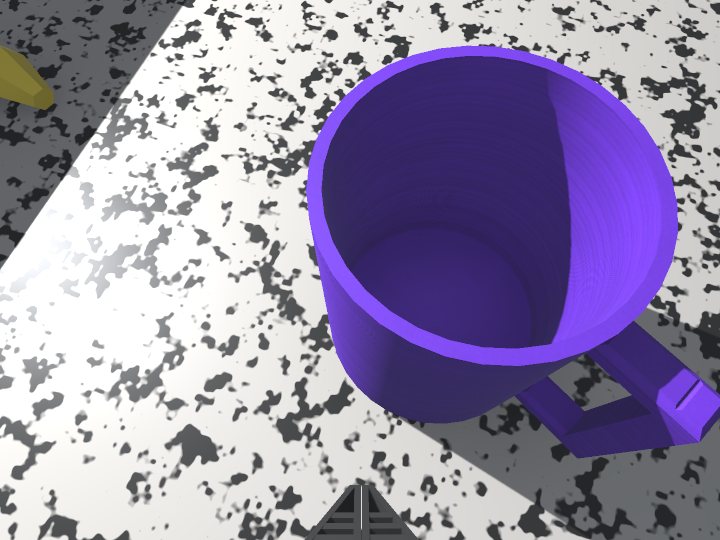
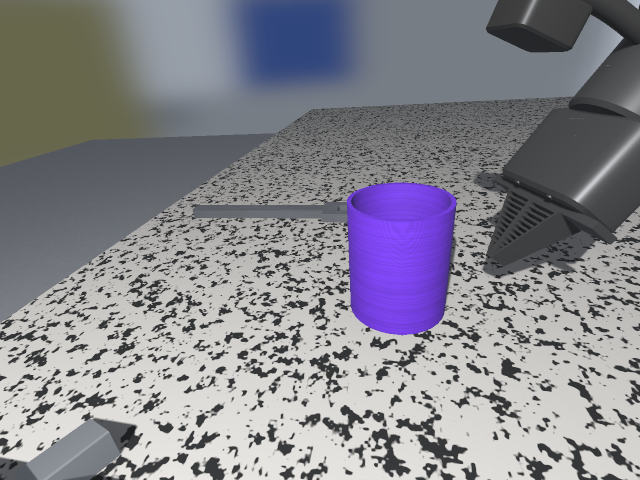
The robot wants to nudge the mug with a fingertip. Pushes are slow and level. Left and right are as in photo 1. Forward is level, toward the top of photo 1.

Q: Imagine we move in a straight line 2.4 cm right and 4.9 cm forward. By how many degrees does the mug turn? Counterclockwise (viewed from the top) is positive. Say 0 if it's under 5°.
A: 0

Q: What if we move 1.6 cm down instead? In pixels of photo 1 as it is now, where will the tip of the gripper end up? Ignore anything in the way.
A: [361, 509]

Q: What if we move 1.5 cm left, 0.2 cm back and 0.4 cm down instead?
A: [307, 518]

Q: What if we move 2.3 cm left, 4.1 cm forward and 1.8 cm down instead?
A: [290, 370]
